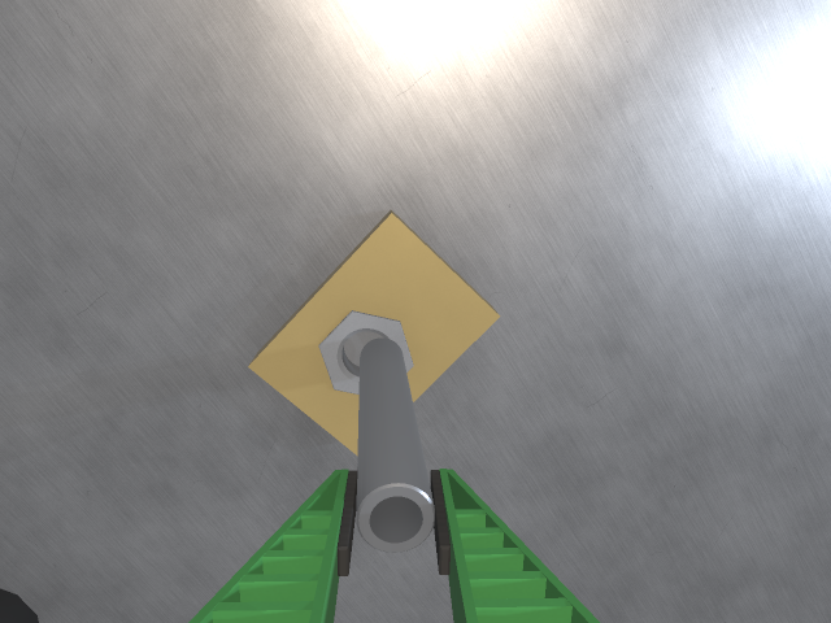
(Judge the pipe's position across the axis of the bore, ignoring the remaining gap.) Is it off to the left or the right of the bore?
right
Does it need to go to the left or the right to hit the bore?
left
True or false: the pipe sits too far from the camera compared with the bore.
False
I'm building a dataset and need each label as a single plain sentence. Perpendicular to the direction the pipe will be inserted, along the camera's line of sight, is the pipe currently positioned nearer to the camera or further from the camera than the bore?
It is positioned nearer to the camera.
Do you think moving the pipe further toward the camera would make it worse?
Yes
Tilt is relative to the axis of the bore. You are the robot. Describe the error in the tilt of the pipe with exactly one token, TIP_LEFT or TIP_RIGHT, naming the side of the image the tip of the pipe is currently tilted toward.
TIP_LEFT
